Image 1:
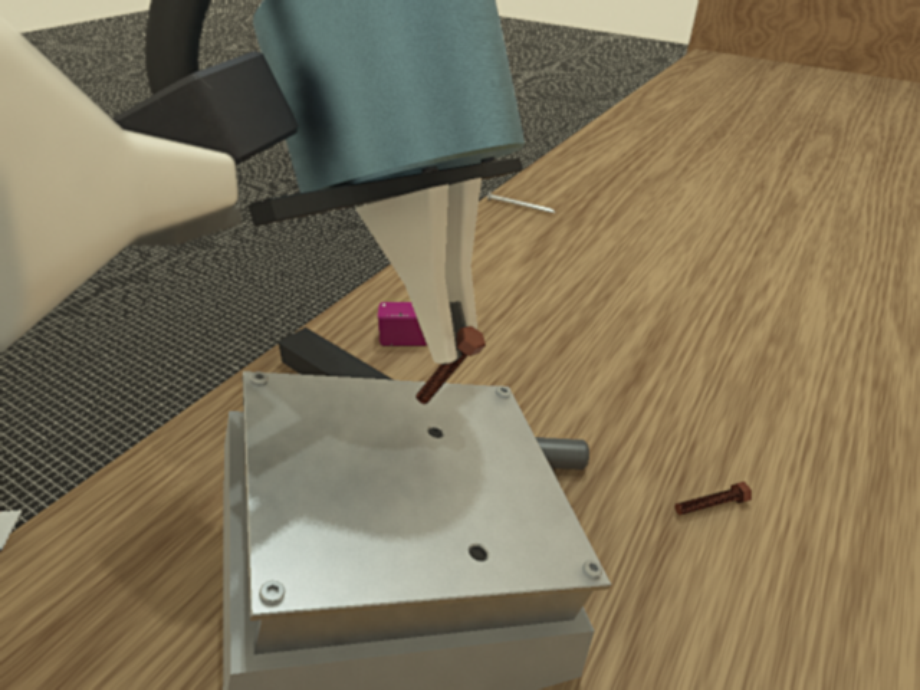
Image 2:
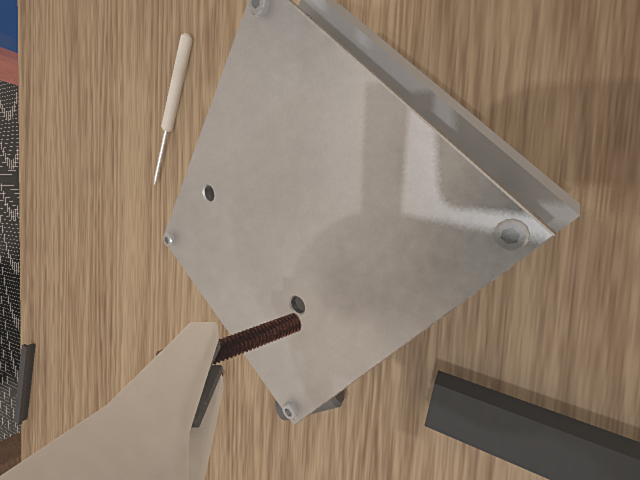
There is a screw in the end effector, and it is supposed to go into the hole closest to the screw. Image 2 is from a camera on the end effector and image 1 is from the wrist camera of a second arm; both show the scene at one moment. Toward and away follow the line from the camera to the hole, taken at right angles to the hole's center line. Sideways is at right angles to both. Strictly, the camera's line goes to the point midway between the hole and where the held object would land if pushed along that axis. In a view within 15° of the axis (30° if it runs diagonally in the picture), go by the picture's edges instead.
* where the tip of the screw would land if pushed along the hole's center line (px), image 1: x=414, y=420
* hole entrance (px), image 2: x=296, y=305
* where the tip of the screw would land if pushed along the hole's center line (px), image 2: x=318, y=307
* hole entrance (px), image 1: x=436, y=431
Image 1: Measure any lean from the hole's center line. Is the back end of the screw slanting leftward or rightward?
It slants rightward.
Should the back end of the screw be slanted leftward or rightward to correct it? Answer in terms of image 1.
It should be slanted leftward.
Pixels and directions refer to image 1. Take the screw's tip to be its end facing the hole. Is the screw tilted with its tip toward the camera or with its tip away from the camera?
It's tilted 6.9° with its tip away from the camera.
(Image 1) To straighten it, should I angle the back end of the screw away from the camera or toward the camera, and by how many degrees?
Away from the camera, 6.9 degrees
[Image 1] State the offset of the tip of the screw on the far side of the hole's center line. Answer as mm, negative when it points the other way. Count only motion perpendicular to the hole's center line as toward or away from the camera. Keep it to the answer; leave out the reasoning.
2.0
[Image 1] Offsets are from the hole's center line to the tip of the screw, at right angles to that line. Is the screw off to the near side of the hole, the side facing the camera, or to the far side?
far
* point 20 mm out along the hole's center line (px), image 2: x=254, y=330
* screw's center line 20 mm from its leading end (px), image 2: x=234, y=345
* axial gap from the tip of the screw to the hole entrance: 11.4 mm
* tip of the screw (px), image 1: x=422, y=398
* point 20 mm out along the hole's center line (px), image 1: x=450, y=392
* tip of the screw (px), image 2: x=296, y=321
